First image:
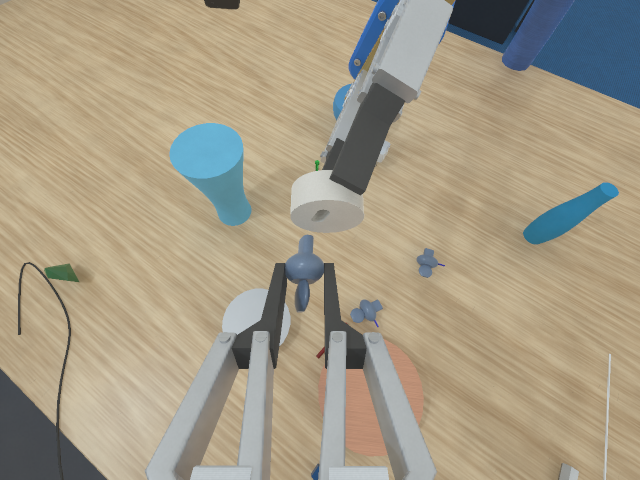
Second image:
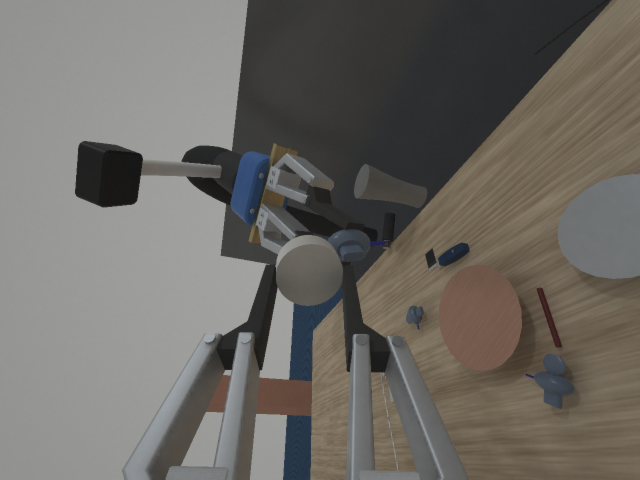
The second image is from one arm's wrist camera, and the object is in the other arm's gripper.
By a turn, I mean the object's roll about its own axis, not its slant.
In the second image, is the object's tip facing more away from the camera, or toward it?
Toward
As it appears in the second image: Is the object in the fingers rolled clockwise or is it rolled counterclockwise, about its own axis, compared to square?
Counterclockwise
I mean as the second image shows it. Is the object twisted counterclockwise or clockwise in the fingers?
Counterclockwise
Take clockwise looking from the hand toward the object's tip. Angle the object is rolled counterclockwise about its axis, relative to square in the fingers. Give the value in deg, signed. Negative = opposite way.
-22
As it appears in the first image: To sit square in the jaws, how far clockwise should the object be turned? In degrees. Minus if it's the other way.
-22
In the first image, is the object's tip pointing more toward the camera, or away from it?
Away
